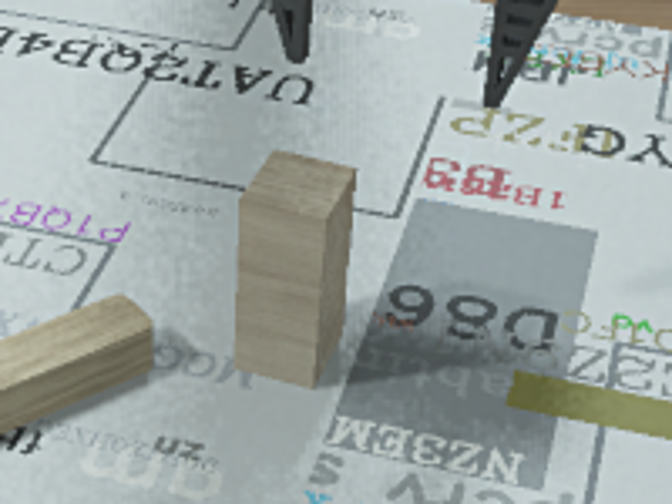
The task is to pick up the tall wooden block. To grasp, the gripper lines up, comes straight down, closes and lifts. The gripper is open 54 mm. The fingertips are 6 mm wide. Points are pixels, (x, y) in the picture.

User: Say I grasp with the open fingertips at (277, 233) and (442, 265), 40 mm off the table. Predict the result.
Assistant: A finger hits the tall wooden block on the way in.
